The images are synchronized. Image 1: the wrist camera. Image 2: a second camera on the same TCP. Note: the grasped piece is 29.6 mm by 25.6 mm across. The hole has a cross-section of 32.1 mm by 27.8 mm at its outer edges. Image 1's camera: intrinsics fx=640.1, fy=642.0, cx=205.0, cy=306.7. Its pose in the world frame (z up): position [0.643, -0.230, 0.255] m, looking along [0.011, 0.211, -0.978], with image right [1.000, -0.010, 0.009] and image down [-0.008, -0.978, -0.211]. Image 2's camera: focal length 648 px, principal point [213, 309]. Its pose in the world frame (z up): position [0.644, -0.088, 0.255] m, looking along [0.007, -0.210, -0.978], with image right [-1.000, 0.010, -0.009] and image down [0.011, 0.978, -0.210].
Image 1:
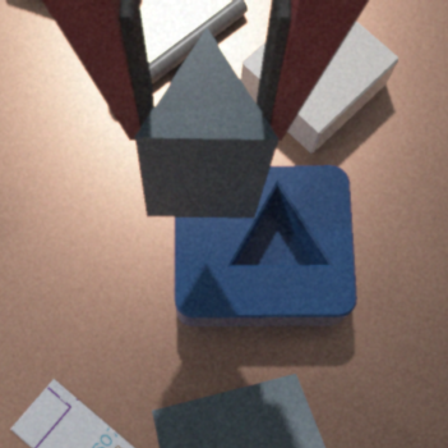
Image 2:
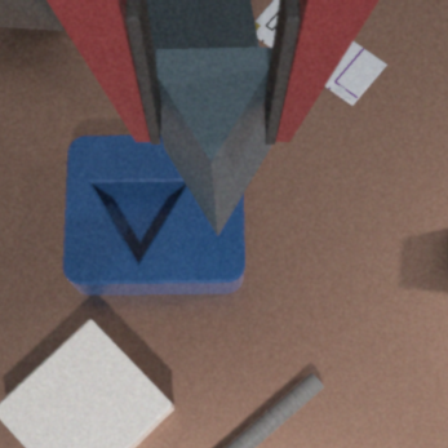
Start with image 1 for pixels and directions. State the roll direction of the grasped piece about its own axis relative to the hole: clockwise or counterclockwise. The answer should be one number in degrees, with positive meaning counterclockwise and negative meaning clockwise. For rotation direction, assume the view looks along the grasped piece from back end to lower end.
-1
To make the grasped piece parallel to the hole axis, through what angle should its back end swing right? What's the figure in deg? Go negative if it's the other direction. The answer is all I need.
-1
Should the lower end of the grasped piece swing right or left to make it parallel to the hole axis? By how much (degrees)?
Right, 1°
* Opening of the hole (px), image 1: [279, 237]
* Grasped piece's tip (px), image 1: [200, 188]
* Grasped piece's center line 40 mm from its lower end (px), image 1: [205, 115]
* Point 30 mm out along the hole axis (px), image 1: [292, 203]
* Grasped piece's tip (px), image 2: [217, 177]
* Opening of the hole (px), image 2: [138, 207]
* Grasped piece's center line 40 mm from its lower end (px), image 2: [212, 101]
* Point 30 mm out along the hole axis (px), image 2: [125, 168]
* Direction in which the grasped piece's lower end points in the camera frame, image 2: [0.04, 0.21, 0.98]
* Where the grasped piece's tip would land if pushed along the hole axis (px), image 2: [217, 217]
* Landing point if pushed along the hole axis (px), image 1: [200, 226]
